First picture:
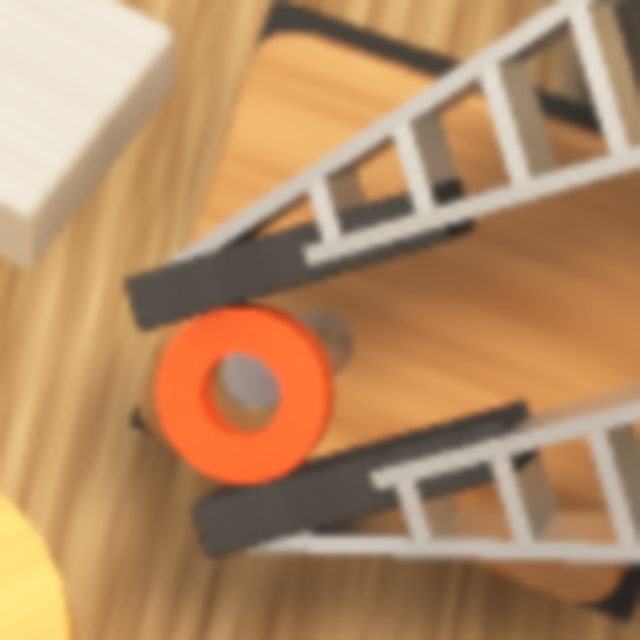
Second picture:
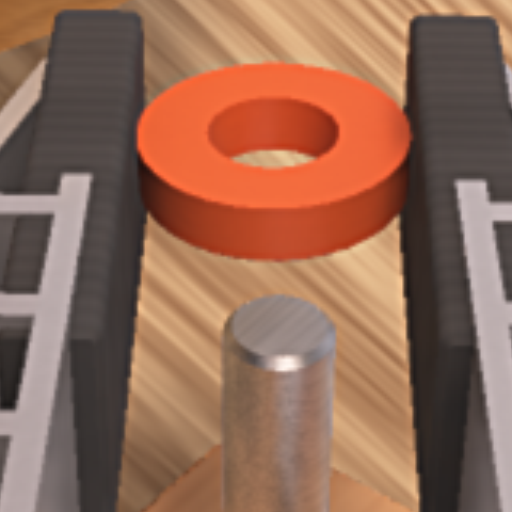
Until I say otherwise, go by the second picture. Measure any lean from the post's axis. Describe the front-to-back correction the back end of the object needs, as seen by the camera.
Leaning toward the camera

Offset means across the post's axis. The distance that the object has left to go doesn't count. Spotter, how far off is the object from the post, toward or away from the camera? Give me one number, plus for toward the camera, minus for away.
+3.1 mm

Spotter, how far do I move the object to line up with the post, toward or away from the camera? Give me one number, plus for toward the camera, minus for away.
-3.1 mm

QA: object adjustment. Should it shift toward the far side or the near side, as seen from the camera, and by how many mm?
Far side, 3.1 mm

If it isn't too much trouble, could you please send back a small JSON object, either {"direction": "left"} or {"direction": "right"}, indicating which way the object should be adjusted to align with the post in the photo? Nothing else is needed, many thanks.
{"direction": "right"}

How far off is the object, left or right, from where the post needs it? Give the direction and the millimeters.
0.6 mm left

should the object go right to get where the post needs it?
yes
